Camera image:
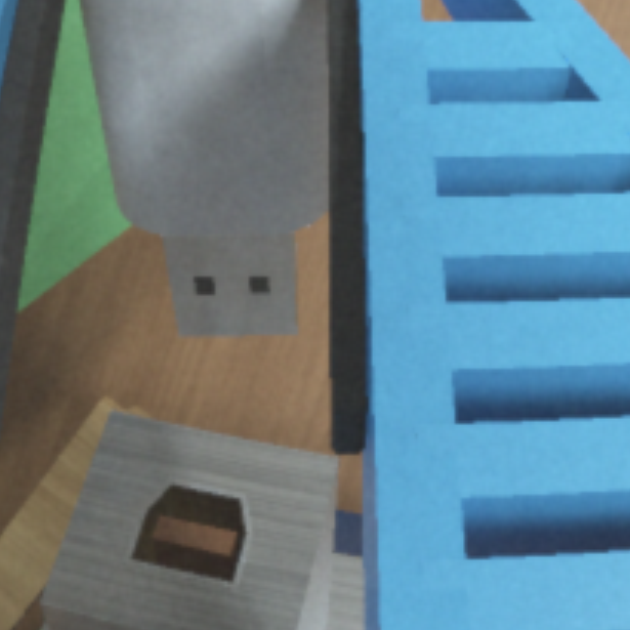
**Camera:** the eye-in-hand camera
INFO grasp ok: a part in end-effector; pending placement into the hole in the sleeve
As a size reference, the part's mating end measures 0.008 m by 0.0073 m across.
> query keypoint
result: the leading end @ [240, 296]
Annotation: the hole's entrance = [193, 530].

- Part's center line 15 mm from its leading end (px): [223, 144]
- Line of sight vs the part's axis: 39°
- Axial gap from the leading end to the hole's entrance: 24.2 mm
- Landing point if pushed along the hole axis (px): [246, 466]
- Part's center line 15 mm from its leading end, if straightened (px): [236, 150]
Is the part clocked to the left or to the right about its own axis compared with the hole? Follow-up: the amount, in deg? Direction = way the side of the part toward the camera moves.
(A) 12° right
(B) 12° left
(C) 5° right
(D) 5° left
A
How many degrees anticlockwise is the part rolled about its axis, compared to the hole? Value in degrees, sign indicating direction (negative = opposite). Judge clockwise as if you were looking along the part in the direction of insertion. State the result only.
+12
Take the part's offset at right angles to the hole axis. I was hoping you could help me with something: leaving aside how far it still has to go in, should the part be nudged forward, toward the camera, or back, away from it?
forward
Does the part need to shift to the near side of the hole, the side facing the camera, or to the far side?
near
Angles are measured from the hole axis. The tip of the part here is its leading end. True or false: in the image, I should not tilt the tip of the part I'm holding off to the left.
False
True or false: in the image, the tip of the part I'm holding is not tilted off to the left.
True
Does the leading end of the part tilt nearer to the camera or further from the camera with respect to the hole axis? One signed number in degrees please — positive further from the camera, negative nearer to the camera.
-2
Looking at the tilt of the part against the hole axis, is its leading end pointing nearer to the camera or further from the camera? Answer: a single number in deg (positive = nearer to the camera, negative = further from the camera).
+2
